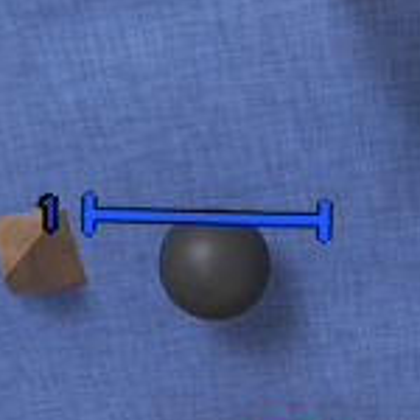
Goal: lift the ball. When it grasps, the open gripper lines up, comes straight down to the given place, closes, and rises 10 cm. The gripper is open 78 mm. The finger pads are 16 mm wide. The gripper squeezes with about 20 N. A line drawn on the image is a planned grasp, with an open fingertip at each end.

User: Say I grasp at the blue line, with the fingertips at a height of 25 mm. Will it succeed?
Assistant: No.
